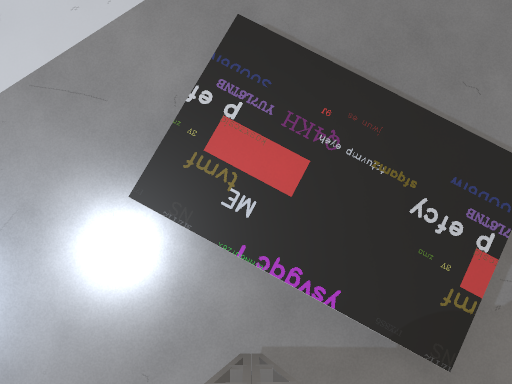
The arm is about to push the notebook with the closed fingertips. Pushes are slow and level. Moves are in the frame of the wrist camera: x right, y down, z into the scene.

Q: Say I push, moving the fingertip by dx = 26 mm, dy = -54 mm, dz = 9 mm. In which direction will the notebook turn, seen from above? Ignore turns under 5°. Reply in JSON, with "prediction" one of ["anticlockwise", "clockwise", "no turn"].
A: {"prediction": "no turn"}
